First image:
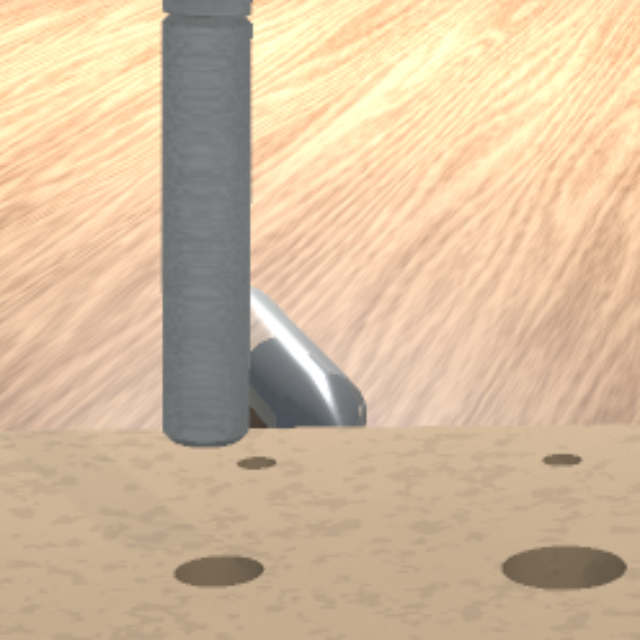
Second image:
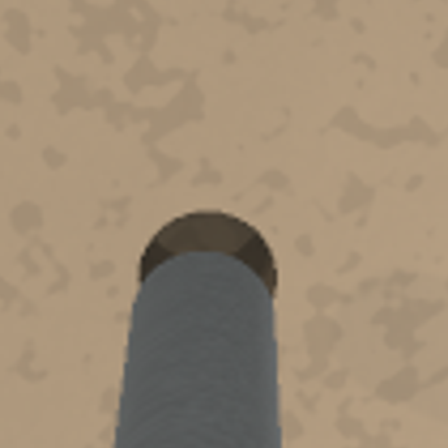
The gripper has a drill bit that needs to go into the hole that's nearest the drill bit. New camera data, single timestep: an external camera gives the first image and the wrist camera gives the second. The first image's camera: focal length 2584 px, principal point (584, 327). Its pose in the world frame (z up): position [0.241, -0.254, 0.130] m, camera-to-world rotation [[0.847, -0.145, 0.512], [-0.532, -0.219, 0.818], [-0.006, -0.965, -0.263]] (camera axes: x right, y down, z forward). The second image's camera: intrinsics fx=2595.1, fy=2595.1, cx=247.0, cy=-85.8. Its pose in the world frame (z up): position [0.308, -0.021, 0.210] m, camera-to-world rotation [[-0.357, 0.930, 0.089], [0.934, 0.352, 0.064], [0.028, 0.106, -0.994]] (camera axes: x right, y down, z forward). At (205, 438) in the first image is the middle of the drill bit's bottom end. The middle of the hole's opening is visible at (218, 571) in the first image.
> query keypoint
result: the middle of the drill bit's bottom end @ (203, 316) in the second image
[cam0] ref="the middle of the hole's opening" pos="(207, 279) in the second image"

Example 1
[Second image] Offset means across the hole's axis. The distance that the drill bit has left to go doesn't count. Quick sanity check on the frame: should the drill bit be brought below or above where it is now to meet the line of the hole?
Below

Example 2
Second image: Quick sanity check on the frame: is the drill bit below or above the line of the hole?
Above

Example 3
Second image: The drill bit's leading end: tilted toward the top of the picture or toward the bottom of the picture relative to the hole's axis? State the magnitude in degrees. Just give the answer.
Up, 3°

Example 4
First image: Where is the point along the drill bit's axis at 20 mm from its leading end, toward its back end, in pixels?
(206, 259)

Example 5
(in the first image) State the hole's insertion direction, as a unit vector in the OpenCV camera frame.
[0.01, 0.96, 0.26]

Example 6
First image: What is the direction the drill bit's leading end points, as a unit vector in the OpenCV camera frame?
[-0.04, 0.97, 0.24]

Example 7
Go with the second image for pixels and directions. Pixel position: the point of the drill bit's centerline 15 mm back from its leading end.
(200, 392)

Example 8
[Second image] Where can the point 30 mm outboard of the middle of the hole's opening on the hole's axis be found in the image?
(213, 402)

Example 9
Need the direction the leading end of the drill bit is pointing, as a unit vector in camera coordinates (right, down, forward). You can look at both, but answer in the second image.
[0.00, -0.15, 0.99]

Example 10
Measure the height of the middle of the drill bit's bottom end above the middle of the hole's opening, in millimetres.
16.1 mm

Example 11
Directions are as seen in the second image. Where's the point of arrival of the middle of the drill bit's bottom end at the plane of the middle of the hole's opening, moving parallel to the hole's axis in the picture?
(200, 258)

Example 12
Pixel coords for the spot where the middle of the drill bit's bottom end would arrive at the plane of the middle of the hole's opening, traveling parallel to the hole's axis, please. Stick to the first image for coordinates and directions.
(212, 576)
